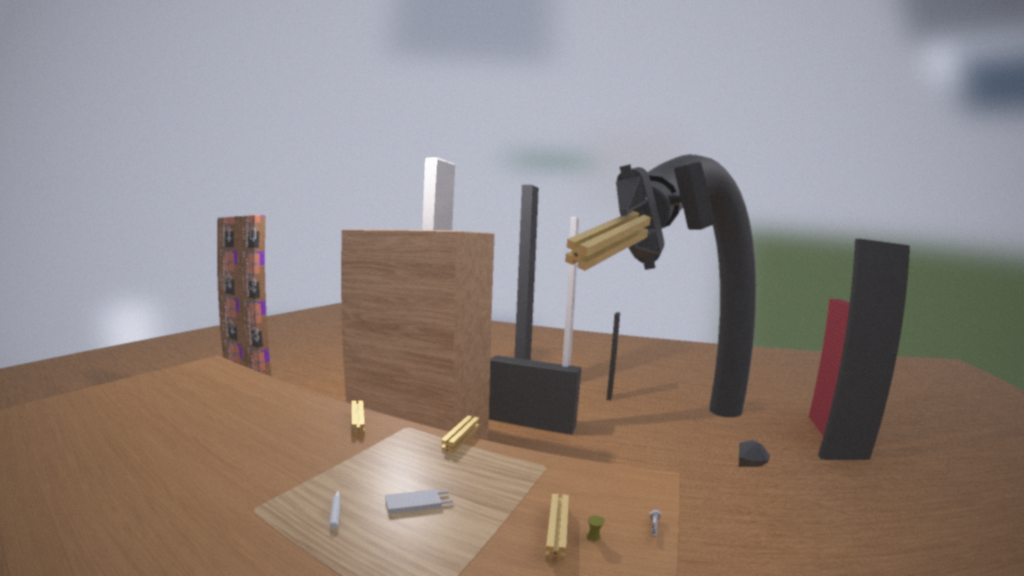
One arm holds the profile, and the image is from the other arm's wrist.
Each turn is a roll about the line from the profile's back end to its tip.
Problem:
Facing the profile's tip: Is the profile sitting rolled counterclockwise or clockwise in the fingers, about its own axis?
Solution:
Clockwise
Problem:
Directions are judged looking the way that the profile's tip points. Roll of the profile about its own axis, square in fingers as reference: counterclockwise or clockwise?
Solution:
Counterclockwise
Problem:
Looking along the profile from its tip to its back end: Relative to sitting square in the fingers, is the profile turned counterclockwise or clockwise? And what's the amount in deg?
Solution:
26 degrees clockwise
